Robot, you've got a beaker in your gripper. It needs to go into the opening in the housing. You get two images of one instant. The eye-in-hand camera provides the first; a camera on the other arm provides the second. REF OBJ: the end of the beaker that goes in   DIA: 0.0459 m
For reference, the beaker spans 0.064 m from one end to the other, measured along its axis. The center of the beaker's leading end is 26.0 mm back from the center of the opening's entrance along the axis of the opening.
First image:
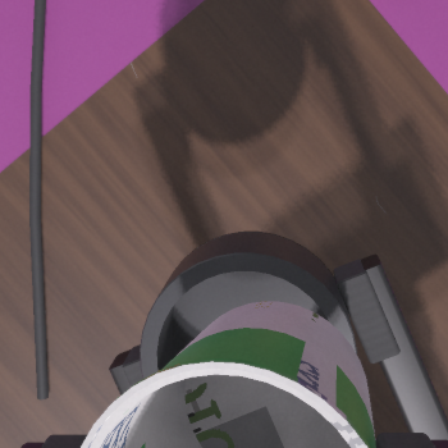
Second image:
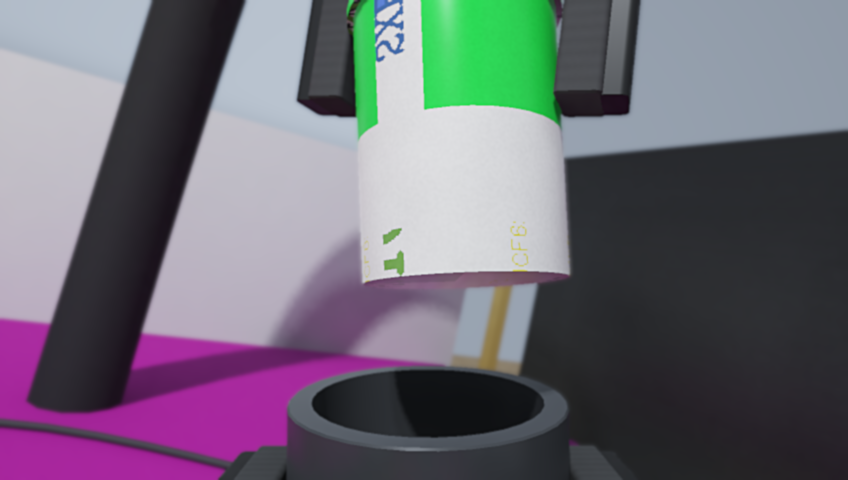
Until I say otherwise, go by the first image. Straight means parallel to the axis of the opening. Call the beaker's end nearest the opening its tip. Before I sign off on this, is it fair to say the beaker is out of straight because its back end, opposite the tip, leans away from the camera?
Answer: No
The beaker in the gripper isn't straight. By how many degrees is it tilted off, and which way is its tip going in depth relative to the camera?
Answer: 7°, tip away from the camera
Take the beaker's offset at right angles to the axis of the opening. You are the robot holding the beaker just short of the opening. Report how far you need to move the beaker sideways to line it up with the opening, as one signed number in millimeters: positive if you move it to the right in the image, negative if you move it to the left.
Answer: -8 mm
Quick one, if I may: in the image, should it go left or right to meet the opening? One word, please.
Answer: left
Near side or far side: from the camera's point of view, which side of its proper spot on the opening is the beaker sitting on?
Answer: Near side
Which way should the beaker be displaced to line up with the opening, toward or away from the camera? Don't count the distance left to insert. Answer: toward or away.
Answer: away
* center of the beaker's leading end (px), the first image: [273, 396]
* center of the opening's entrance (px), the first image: [246, 360]
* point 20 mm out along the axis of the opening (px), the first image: [241, 392]
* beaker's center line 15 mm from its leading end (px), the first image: [265, 418]
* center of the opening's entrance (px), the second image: [427, 396]
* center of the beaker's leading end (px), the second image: [464, 281]
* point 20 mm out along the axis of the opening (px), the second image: [427, 307]
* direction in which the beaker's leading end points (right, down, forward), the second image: [0.03, 0.99, -0.16]
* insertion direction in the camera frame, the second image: [0.00, 1.00, -0.01]
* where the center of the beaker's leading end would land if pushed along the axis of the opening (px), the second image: [465, 397]
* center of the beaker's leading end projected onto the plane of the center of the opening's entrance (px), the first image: [275, 353]
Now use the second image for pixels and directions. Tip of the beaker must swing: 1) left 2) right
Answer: 1
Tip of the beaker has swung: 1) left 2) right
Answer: 2
